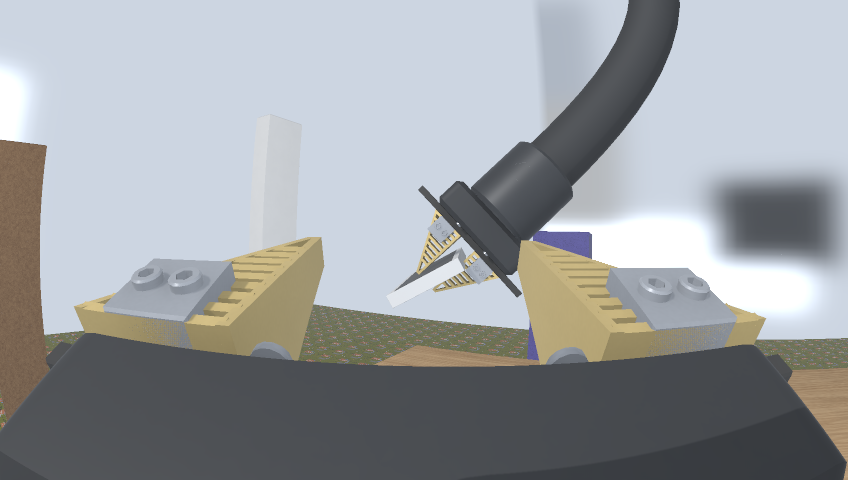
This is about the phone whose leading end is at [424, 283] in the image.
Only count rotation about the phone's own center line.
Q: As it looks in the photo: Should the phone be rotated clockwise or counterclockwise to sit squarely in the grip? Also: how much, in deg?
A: Counterclockwise, 14°

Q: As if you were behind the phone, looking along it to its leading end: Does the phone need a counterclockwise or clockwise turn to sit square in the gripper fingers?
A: Clockwise

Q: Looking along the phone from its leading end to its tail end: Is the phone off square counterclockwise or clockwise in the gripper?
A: Clockwise

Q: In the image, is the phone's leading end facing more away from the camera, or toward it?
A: Toward

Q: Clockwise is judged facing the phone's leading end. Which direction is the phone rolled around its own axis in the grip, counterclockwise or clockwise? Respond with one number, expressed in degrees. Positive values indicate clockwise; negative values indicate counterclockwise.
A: 14
